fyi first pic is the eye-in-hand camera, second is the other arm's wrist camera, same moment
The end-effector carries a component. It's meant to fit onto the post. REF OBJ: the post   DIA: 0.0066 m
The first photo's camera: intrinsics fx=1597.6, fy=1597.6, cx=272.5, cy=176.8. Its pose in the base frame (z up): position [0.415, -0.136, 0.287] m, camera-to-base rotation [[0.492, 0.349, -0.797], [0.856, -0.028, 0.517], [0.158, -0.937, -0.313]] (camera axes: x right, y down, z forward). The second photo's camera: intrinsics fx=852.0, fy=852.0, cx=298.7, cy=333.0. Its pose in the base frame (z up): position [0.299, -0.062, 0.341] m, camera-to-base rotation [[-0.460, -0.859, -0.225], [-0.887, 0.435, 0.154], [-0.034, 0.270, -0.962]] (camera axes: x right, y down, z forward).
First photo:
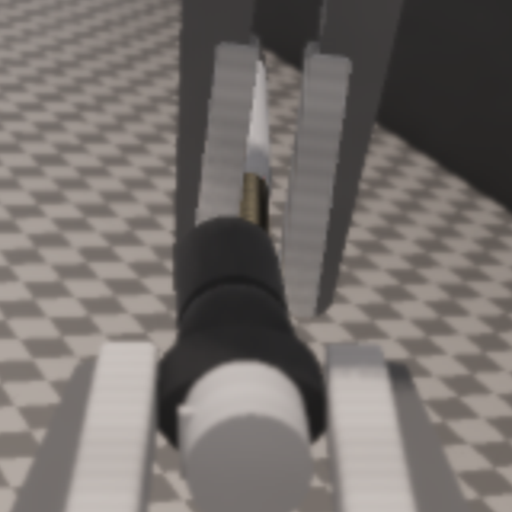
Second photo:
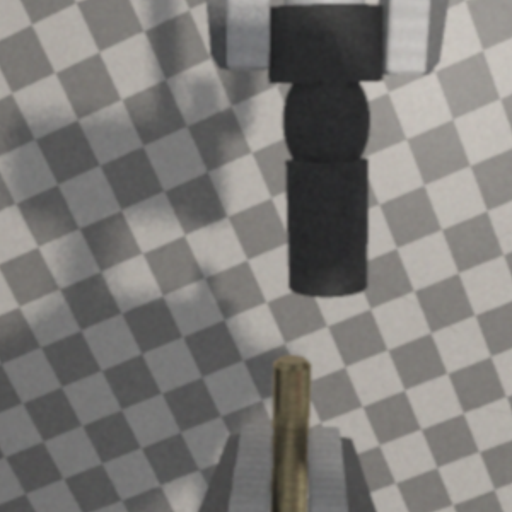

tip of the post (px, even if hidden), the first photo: (249, 359)
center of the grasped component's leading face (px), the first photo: (227, 263)
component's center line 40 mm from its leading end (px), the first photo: (245, 429)
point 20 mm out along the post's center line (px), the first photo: (250, 433)
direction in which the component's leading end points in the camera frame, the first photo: [-0.07, -0.31, 0.95]
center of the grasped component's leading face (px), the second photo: (328, 288)
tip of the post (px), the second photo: (292, 359)
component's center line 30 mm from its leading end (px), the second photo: (325, 68)
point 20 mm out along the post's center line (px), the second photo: (295, 242)
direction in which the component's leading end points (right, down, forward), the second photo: [0.02, 0.96, 0.29]
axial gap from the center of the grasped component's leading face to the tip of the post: 17.1 mm
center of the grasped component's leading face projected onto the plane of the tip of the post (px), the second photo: (323, 400)
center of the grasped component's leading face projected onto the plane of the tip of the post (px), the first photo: (228, 212)
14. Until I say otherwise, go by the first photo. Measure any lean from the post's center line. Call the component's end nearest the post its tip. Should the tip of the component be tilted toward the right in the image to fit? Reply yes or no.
yes
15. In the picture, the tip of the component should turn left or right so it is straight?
right
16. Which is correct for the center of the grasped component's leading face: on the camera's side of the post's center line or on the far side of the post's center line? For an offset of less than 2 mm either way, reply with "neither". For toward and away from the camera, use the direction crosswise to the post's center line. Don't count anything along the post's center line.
camera's side
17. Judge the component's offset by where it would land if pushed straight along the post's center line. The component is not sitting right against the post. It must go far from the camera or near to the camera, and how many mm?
Far from the camera, by 19.2 mm.
